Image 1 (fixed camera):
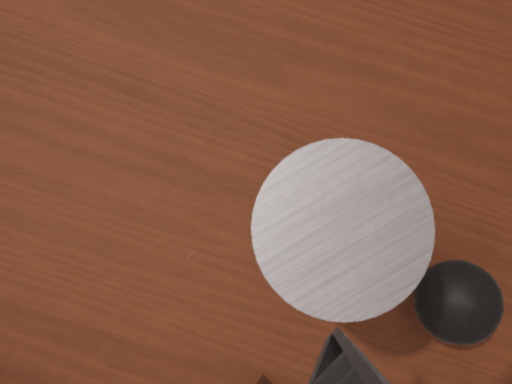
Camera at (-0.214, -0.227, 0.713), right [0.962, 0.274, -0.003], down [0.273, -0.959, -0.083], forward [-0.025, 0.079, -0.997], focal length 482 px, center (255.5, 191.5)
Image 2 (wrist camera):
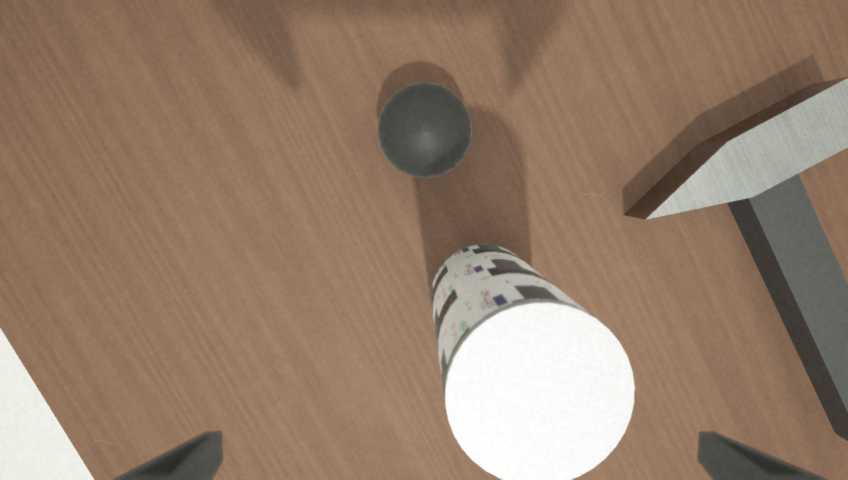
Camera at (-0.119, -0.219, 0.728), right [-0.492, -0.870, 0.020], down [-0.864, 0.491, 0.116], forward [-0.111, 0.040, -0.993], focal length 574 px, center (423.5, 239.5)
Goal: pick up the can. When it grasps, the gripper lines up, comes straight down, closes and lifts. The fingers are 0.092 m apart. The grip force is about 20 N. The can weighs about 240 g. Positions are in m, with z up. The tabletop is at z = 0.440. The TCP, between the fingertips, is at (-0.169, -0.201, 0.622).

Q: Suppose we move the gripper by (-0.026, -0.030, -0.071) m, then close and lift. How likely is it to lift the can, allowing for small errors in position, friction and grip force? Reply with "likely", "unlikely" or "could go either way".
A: likely

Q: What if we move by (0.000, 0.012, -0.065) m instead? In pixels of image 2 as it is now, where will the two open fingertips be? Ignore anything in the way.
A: (257, 364) and (557, 365)
